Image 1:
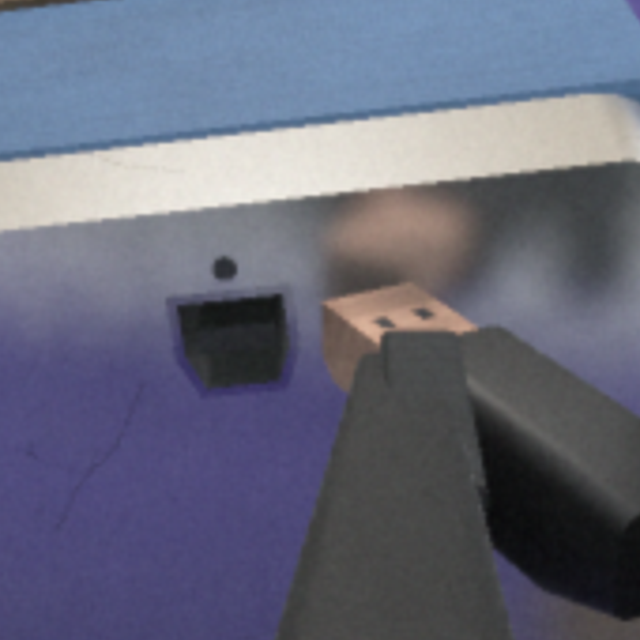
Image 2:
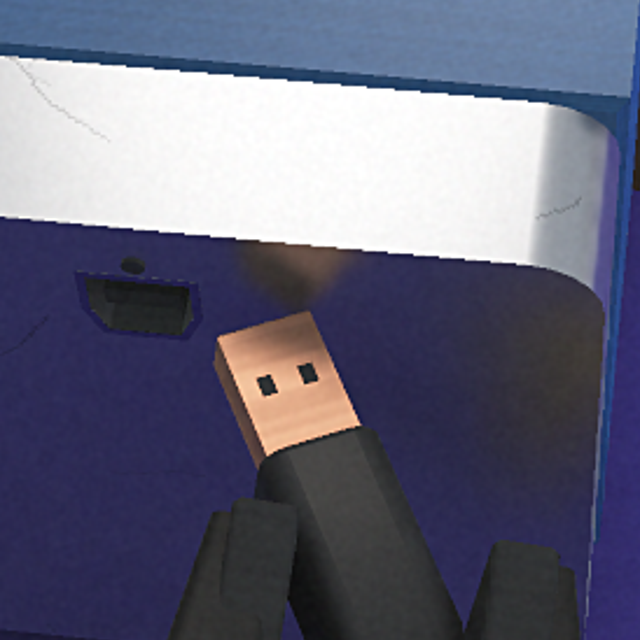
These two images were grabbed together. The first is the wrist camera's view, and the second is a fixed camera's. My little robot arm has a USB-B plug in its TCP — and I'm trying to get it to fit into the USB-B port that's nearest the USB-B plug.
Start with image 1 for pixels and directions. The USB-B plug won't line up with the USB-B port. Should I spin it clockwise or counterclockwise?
Spin it 8° counterclockwise.
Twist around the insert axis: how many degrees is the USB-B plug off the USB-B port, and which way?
8°, clockwise
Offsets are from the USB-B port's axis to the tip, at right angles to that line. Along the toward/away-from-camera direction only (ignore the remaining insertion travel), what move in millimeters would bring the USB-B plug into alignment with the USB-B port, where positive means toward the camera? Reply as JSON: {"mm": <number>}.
{"mm": -2.7}
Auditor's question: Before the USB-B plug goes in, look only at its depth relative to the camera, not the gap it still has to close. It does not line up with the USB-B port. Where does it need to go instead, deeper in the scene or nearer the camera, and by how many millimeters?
Deeper in the scene, 2.7 mm
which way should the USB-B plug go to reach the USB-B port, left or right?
left
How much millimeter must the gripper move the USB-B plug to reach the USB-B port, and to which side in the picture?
10.3 mm to the left
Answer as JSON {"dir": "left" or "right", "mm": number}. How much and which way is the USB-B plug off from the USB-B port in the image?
{"dir": "right", "mm": 10.3}
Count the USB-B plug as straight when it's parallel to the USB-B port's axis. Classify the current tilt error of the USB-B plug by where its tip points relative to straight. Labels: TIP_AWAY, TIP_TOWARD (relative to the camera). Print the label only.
TIP_AWAY
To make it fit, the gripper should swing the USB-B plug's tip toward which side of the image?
Right
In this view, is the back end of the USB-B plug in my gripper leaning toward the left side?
No
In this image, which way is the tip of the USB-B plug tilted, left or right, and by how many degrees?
Left, 29 degrees
